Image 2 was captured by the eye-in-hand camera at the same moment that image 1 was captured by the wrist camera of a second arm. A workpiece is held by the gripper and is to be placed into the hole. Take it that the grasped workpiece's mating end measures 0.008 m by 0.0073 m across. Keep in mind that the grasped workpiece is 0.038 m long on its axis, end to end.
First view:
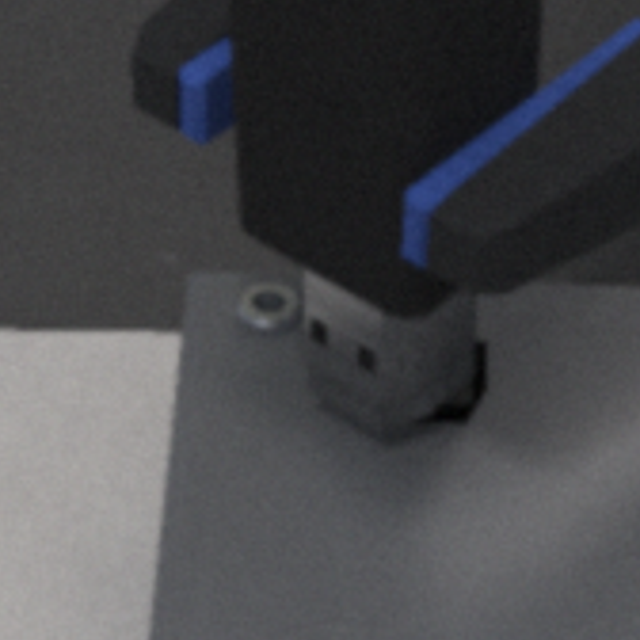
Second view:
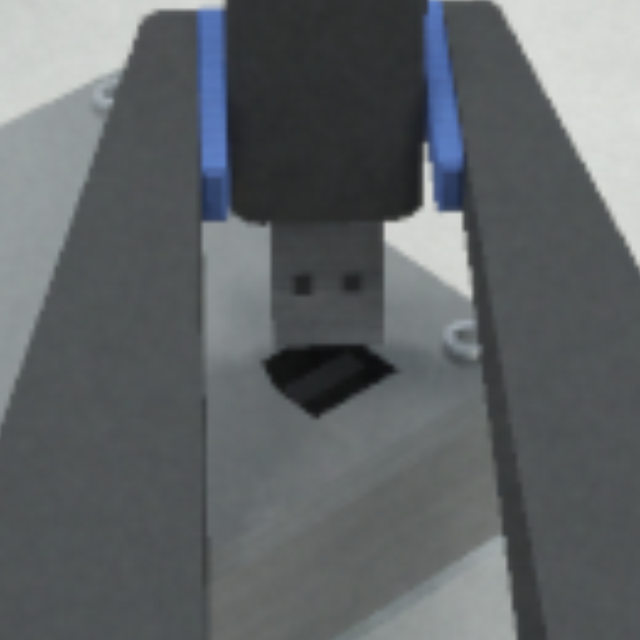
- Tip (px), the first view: (382, 380)
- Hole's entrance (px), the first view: (419, 379)
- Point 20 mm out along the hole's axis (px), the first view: (440, 111)
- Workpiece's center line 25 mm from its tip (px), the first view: (384, 39)
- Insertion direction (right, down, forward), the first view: [0.01, 0.66, 0.75]
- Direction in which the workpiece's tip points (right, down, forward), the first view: [0.06, 0.63, 0.77]
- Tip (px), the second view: (325, 318)
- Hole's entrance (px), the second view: (324, 369)
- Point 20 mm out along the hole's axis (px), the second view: (320, 147)
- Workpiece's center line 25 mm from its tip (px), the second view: (323, 23)
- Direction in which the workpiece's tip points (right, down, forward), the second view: [0.04, 0.83, 0.55]
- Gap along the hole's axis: 2.1 mm
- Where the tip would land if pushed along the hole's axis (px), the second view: (325, 340)
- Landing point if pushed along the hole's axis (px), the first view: (381, 406)
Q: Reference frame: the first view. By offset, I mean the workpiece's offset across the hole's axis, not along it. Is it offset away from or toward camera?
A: Toward
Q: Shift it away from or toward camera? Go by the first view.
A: Away
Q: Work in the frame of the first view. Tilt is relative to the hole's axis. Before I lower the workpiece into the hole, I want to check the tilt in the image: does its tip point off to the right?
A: Yes
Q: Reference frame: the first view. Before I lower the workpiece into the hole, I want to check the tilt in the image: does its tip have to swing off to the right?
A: No
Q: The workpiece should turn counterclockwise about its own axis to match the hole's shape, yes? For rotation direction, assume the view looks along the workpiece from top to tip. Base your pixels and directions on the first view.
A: Yes
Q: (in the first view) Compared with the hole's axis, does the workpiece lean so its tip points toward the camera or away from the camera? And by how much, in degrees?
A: Away, 2°
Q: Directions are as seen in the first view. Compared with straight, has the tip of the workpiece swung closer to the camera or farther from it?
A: farther
